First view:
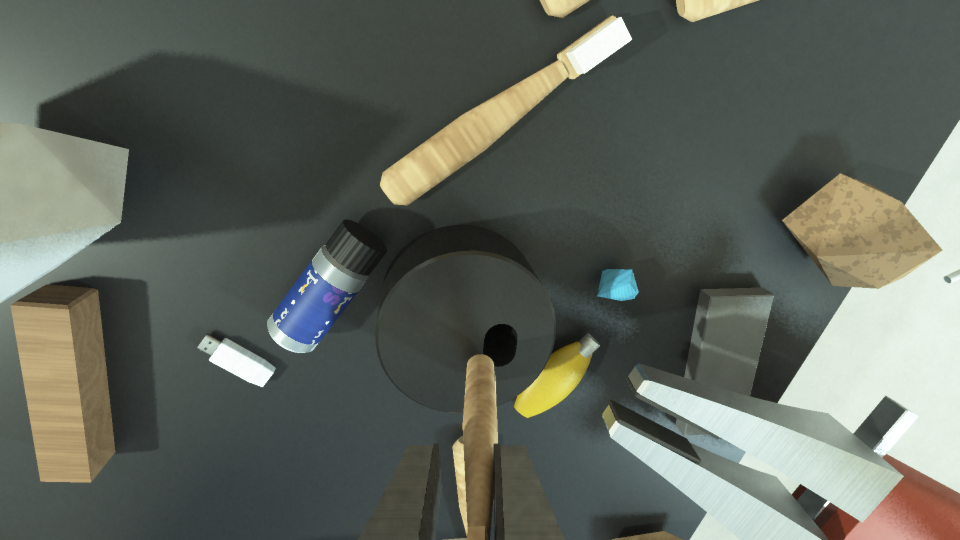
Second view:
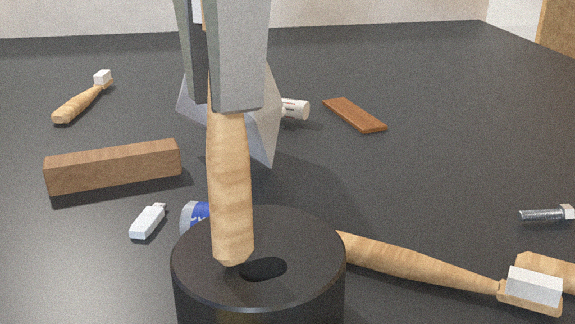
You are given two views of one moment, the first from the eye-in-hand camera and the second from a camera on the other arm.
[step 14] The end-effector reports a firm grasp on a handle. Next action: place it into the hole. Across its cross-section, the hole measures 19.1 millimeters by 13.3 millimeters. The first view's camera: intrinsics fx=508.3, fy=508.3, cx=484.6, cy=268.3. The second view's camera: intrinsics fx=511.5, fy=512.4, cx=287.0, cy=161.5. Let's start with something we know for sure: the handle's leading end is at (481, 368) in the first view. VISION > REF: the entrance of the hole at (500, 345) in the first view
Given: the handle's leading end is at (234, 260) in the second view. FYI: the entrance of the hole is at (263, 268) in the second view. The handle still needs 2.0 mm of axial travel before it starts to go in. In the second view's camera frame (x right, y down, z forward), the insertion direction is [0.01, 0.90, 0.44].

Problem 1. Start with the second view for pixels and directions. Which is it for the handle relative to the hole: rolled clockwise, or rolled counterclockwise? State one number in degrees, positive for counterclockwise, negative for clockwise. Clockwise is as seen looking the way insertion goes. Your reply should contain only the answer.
11
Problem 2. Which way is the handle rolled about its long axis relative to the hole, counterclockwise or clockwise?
counterclockwise
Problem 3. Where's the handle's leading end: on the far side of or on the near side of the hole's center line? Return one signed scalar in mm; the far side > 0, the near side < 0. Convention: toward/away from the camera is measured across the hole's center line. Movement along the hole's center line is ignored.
3.8
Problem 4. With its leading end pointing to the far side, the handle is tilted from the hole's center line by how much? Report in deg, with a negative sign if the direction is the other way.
-8
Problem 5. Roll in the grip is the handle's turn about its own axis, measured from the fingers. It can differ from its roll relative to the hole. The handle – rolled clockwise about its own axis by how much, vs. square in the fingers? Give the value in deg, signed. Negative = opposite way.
-6
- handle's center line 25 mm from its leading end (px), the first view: (480, 402)
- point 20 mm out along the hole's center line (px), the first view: (509, 372)
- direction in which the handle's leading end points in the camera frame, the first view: [0.00, -0.29, 0.96]
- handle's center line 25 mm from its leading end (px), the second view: (230, 200)
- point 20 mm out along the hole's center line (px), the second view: (261, 224)
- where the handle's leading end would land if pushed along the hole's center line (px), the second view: (234, 264)
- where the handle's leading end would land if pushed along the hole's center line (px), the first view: (480, 365)
